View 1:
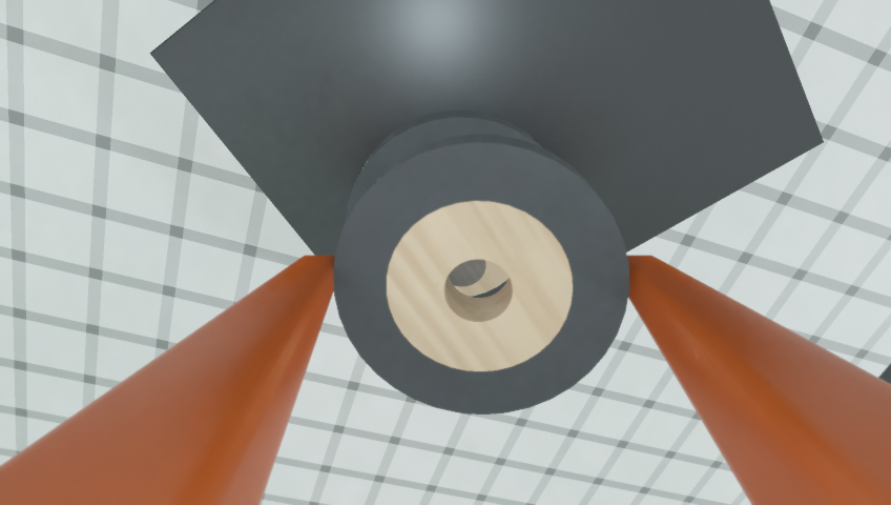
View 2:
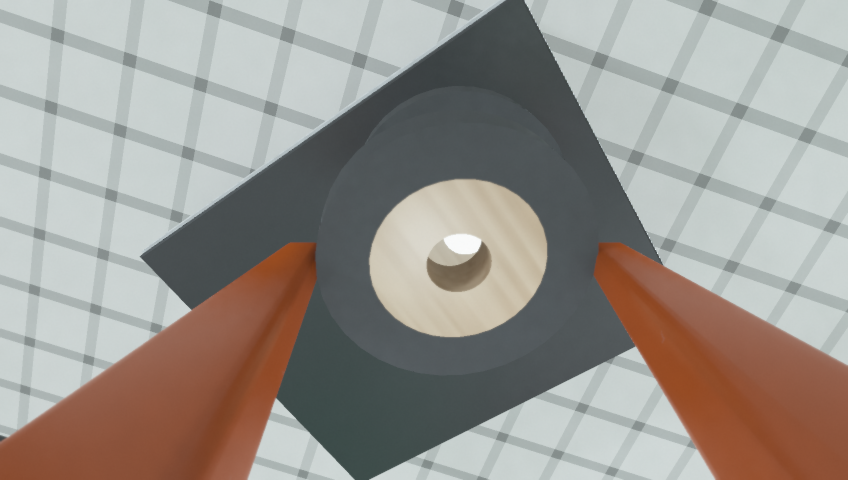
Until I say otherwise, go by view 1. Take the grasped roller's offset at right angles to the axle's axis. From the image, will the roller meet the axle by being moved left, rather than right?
Yes
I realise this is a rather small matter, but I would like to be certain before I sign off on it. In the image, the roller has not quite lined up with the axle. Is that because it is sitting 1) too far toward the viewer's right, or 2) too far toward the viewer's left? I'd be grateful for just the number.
1
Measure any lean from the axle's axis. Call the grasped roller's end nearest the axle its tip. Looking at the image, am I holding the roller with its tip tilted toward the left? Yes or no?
No
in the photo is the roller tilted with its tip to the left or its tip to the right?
right
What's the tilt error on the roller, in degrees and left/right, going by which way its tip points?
4° right
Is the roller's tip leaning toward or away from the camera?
It's leaning away from the camera.
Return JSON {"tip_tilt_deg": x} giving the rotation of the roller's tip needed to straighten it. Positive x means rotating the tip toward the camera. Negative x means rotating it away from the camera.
{"tip_tilt_deg": 3}
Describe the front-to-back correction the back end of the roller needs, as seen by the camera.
Leaning away from the camera
